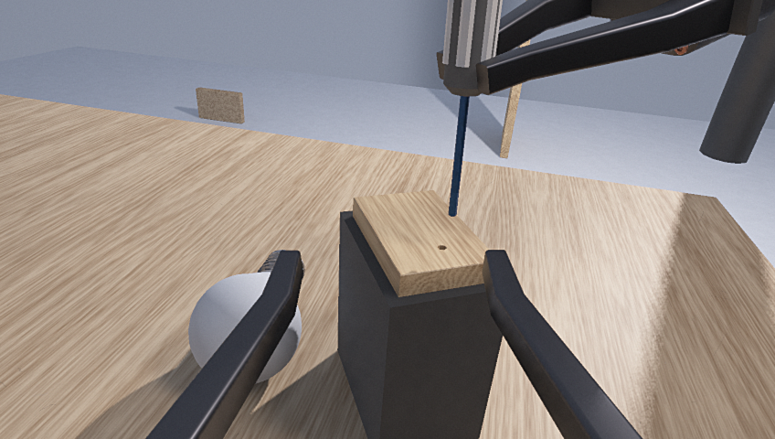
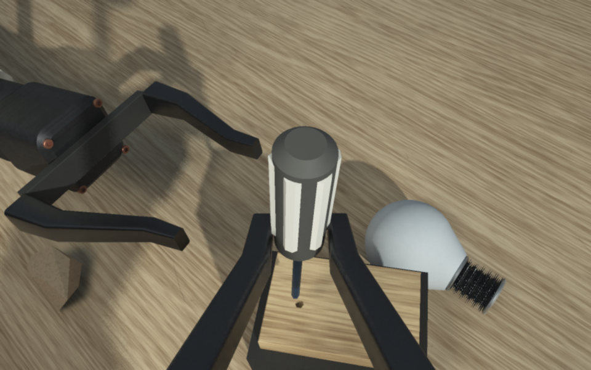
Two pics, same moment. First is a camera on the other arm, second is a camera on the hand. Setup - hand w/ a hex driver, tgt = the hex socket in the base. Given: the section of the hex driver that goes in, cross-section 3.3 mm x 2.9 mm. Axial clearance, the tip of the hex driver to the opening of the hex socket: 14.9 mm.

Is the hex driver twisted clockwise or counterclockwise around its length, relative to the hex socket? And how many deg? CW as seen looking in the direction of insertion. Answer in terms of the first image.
Hard to tell from this view: probably between 4° clockwise and 28° counterclockwise. I'd look again from closer, or from another side.
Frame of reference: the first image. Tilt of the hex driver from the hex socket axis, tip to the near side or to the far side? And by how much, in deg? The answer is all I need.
4° to the near side
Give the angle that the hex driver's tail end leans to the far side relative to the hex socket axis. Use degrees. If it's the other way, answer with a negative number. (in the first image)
4
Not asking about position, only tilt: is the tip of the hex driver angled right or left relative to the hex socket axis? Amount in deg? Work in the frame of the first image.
2° right
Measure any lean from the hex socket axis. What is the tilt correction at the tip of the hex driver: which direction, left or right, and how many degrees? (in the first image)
Left, 2°
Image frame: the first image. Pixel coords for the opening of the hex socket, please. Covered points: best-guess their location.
x=442, y=247
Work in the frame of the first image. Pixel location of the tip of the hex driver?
x=452, y=215
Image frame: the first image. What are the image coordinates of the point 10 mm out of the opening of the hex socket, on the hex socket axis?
x=444, y=225
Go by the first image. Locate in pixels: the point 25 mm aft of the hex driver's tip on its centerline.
x=458, y=153
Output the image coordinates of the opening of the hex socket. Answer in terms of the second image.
x=299, y=303
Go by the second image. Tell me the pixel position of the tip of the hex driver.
x=295, y=295
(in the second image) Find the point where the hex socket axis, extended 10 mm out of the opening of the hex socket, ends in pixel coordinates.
x=298, y=295
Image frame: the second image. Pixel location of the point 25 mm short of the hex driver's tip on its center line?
x=297, y=270
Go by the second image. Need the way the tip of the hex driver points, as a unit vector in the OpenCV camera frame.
[-0.03, 0.56, 0.83]
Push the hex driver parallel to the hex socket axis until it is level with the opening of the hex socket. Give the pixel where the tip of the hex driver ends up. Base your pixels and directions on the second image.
x=296, y=308
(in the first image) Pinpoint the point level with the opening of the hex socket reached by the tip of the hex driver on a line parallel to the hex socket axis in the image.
x=447, y=247
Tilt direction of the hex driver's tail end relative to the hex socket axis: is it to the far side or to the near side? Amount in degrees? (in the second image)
1° to the near side
